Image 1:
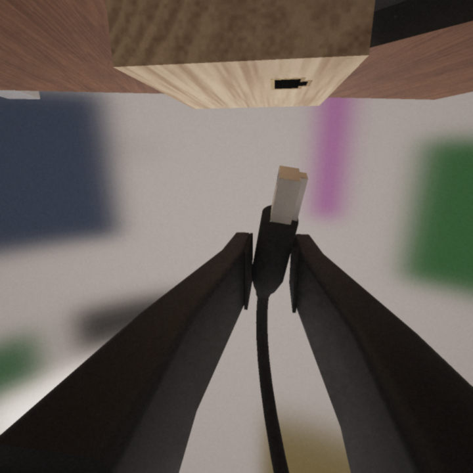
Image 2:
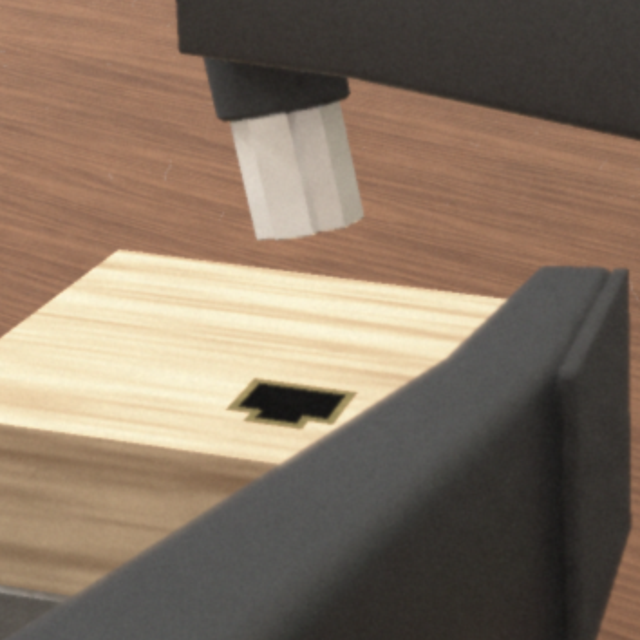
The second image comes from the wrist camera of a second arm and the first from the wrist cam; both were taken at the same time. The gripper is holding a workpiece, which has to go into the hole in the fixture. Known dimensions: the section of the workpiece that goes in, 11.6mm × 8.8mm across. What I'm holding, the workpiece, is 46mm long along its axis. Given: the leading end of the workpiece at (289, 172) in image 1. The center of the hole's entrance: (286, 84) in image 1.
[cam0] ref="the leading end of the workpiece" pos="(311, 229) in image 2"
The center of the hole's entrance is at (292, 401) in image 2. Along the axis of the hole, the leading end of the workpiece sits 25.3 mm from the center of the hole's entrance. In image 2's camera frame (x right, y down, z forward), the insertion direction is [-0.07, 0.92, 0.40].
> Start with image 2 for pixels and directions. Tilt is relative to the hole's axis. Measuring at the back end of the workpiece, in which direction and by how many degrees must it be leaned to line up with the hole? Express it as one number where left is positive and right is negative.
-11°
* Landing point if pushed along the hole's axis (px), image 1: (294, 80)
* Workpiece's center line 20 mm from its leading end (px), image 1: (277, 227)
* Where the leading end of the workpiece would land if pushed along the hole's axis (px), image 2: (315, 411)

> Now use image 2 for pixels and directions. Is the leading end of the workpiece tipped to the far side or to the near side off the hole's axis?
Near side

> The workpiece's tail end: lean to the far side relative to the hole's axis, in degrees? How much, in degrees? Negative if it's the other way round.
+14
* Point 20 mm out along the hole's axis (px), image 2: (288, 260)

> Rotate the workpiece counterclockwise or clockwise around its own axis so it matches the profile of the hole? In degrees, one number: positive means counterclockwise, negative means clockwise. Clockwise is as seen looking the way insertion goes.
0
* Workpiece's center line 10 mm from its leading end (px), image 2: (293, 150)
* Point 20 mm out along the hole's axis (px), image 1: (284, 154)

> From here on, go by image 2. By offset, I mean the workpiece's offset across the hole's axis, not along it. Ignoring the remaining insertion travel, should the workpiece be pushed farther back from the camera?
Yes.

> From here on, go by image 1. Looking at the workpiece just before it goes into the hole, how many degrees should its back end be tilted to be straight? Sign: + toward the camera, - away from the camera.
+15°

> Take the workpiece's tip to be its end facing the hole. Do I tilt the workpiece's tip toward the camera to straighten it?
No.
